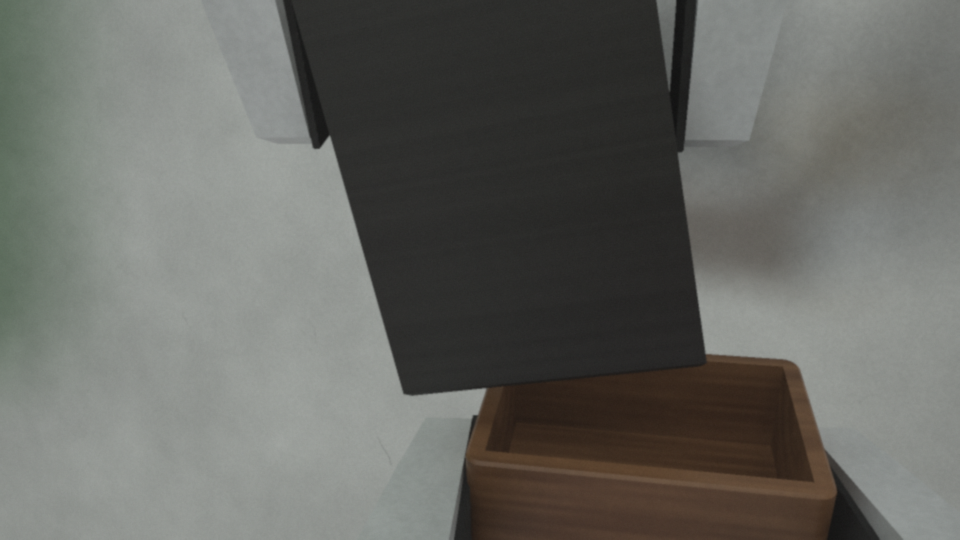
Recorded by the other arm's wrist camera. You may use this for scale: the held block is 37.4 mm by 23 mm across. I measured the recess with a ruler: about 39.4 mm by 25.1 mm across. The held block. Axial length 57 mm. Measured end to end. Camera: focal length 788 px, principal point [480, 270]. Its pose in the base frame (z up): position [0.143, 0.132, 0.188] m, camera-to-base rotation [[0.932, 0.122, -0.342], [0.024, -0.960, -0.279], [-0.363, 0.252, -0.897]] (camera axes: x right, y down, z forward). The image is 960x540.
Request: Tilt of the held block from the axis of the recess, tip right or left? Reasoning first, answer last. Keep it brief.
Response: Tip at [558, 342]
30 mm back along its center line: [513, 123]
If it were straight, that would be at [560, 123]
The difference has a component of 49.3 px left
At about 8.32 px/mm, that's 49.3 / 8.32 = 5.9 mm
Its rear end leans asin(5.9 / 30) = 11° that way, so its tip points right
Answer: Right
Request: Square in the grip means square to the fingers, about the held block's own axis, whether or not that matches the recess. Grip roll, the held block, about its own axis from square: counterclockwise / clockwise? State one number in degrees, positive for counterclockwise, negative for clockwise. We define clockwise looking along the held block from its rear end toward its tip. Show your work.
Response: Across its tip, its midline runs from [432, 356] to [695, 326]
Square in the fingers, that would run from [432, 358] to [694, 325]
So it's rolled about 1° clockwise
Answer: -1
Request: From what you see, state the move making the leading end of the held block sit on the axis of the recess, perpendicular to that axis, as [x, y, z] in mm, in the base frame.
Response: [11.7, 0.2, -1.7]
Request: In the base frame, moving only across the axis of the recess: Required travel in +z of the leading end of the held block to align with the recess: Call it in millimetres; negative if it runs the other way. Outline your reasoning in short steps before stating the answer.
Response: Move right ≈ 11.8 mm, along [0.98, 0.03, -0.21]
Move away from the camera ≈ -0.8 mm, along [-0.21, 0.18, -0.96]
z: 11.8 × -0.21 + -0.8 × -0.96 = -1.7 mm
Answer: -1.7
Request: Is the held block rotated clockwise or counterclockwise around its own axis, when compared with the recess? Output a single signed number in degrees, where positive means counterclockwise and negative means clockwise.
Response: 1
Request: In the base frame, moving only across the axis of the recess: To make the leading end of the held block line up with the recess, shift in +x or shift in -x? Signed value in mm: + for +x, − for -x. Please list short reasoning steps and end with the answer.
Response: Move right ≈ 11.8 mm, along [0.98, 0.03, -0.21]
Move away from the camera ≈ -0.8 mm, along [-0.21, 0.18, -0.96]
x: 11.8 × 0.98 + -0.8 × -0.21 = 11.7 mm
Answer: 11.7
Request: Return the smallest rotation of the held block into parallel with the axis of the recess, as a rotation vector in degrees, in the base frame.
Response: [2, 2, -12]
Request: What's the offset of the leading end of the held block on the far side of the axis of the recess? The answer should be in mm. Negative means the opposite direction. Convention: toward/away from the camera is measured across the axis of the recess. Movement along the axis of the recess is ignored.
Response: 0.8
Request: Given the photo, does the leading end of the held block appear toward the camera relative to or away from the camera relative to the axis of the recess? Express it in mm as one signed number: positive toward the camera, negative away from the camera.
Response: -0.8
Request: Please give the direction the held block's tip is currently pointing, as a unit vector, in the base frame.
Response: [0.20, -0.97, -0.14]
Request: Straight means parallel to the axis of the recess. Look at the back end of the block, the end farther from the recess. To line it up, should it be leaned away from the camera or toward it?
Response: Toward it
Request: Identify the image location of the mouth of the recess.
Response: [644, 405]
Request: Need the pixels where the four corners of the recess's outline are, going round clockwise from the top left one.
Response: [514, 347], [783, 366], [814, 482], [484, 450]
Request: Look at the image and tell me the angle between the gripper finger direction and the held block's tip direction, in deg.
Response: 17
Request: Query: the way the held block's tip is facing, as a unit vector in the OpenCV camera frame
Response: [0.22, 0.92, 0.32]
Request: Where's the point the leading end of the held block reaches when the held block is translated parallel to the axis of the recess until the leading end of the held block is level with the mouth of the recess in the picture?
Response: [557, 396]
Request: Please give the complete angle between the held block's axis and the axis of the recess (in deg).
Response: 12
